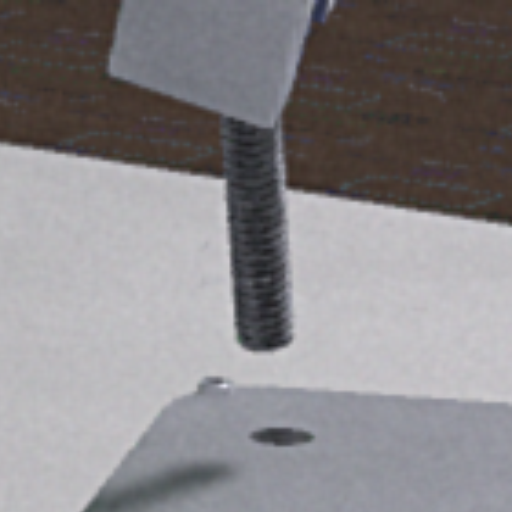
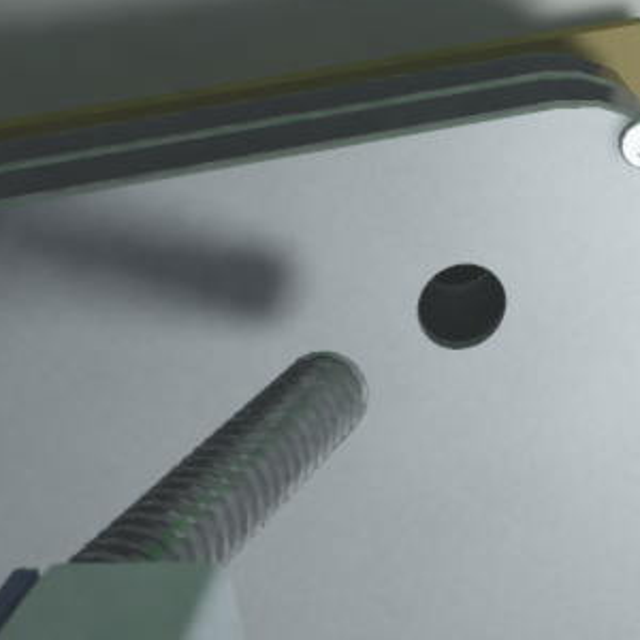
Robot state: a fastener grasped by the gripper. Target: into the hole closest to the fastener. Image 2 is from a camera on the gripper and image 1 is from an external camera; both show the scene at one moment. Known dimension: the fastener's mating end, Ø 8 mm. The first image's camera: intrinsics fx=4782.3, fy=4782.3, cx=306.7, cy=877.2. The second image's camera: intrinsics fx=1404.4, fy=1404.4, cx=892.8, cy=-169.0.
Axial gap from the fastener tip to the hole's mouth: 16.7 mm
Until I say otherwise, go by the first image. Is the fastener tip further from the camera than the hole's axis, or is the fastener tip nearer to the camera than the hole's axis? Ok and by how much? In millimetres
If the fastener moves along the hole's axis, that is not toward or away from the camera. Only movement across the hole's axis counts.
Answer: Nearer, 11.5 mm
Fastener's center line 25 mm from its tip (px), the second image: (168, 545)
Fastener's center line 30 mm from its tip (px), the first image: (252, 143)
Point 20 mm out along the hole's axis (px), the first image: (285, 291)
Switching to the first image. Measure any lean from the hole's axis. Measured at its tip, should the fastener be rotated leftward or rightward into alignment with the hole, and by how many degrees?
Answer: Leftward, 4°
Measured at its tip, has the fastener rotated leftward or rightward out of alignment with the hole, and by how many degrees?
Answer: Rightward, 4°
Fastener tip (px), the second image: (327, 392)
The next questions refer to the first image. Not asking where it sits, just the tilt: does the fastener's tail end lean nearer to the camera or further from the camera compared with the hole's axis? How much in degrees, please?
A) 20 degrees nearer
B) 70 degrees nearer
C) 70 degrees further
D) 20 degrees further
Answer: A
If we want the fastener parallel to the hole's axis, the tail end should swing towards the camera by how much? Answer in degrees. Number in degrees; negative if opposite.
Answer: -20
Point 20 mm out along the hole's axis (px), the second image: (467, 378)
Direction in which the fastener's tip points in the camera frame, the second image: [0.04, -0.03, 1.00]
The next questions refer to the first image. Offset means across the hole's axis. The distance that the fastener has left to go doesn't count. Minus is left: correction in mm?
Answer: 2.5 mm
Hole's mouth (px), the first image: (281, 436)
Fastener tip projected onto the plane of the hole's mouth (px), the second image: (338, 329)
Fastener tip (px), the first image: (265, 337)
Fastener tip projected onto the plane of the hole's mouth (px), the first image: (262, 460)
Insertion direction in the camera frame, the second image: [-0.32, 0.00, 0.95]
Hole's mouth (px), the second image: (462, 306)
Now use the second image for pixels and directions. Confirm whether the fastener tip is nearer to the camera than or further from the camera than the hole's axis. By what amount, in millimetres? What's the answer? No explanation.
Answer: Further, 1.6 mm
